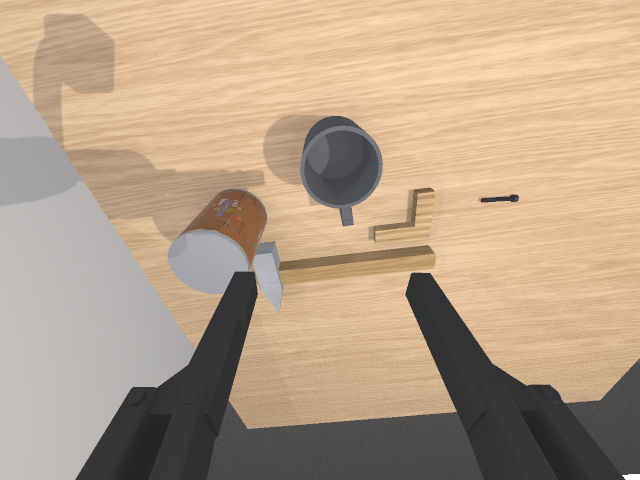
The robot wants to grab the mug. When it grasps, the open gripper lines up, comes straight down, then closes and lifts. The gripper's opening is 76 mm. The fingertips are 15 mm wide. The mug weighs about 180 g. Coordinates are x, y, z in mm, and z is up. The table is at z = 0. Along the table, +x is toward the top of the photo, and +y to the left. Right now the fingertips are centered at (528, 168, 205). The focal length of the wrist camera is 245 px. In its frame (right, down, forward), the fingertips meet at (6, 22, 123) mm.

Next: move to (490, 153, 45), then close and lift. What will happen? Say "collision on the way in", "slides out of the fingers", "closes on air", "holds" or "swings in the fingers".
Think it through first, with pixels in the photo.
Open fingertips: (303, 212) and (369, 213)
Their height above the table: 45 mm
Way in: clear.
The fingers overlap it by 25 mm from their tips.
Width at the pads: 12 mm
Once gripped, the pads press on it head-on.
Weight: about 180 g
Center of mass: (338, 163), 52 mm horizontally from the middle of where it's gripped
The pads can hold that.
Answer: holds

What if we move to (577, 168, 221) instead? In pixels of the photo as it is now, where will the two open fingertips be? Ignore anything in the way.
(226, 205) and (450, 208)

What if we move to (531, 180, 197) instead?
(234, 269) and (380, 270)

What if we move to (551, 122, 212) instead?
(354, 252) and (529, 253)

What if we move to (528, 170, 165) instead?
(265, 241) and (384, 242)
